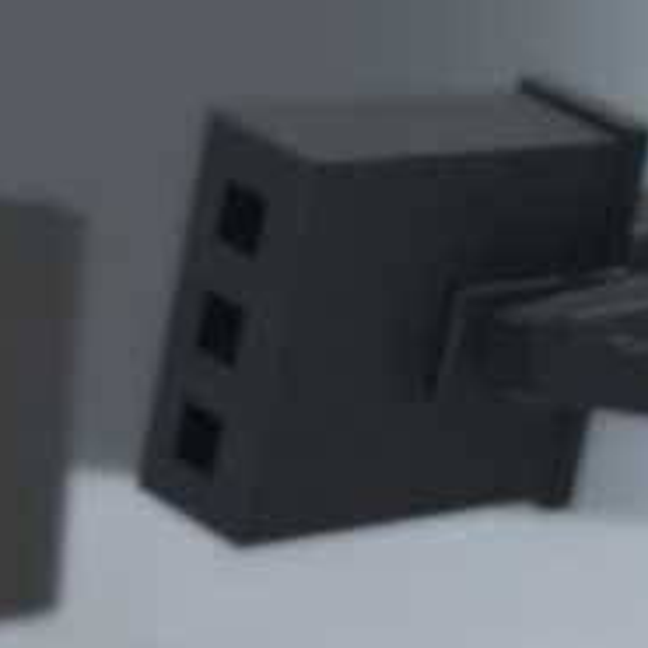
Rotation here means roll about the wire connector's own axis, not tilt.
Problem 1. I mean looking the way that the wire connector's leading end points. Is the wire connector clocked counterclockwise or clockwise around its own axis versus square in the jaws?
counterclockwise
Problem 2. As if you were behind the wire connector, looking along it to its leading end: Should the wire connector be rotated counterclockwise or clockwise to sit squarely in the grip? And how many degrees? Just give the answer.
16° clockwise
